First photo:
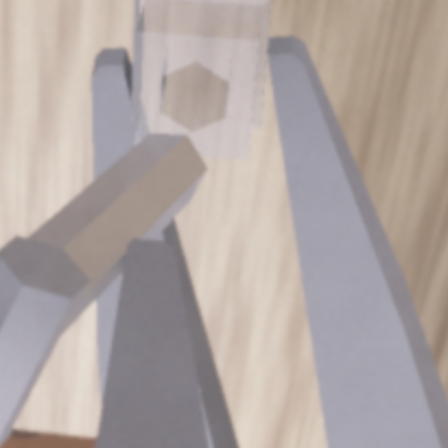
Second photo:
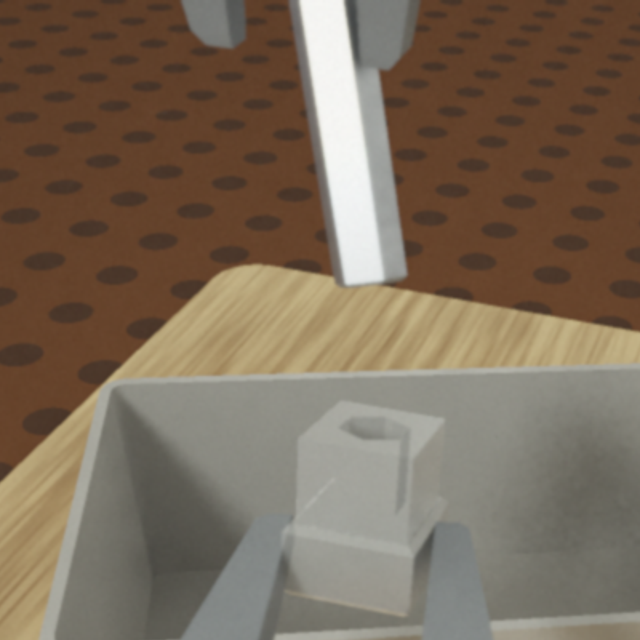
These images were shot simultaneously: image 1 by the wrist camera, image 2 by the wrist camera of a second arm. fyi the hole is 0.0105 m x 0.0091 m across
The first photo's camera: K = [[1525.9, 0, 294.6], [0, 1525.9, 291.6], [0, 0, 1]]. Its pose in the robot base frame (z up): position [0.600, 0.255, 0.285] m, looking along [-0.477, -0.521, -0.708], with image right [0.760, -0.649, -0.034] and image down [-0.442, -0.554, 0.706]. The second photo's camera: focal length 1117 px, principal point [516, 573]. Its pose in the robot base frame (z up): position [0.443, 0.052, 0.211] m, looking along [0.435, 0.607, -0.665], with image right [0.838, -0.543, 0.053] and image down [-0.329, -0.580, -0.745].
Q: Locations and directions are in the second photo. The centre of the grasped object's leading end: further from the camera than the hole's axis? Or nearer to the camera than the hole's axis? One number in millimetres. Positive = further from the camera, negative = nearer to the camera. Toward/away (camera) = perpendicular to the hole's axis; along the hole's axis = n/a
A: -0.3
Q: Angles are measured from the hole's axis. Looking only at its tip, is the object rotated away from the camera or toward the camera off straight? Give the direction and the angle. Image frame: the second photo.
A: Toward the camera, 10°
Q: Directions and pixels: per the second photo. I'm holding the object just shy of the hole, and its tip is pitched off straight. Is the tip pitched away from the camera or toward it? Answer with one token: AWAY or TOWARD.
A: TOWARD
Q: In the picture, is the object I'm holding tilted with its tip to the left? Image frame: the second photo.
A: No
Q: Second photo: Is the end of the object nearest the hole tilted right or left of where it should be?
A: right
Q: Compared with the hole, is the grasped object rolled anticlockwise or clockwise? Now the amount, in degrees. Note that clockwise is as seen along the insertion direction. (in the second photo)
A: Clockwise, 23°
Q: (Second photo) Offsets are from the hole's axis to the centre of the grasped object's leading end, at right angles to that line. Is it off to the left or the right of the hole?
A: left
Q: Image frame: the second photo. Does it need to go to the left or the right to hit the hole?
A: right
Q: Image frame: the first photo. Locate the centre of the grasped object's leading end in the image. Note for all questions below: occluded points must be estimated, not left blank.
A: [172, 165]
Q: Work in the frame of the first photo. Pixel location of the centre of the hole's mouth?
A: [193, 97]
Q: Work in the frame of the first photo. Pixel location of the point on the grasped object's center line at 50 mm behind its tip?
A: [6, 321]
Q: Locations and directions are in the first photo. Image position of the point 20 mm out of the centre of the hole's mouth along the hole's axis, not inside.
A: [184, 160]
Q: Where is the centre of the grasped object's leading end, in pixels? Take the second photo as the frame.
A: [371, 284]
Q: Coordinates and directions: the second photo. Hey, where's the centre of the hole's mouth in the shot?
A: [375, 428]
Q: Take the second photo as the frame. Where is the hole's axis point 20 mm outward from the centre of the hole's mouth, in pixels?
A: [383, 287]
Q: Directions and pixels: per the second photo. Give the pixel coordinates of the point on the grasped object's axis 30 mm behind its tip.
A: [334, 37]
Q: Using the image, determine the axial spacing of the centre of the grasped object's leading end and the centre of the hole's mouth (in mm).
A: 20.3 mm
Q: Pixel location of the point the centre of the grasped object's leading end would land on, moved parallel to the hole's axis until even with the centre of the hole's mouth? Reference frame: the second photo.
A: [363, 428]
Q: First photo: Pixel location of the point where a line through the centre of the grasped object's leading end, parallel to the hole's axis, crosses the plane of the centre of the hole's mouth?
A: [182, 101]
